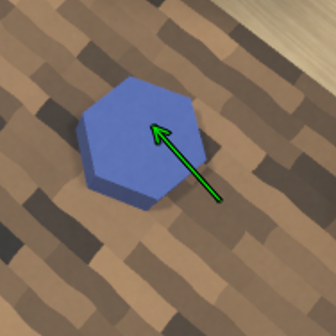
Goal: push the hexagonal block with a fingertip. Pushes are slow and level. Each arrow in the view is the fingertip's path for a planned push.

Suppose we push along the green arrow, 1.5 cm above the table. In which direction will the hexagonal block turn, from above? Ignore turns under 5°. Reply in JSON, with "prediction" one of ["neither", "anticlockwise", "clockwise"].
{"prediction": "anticlockwise"}
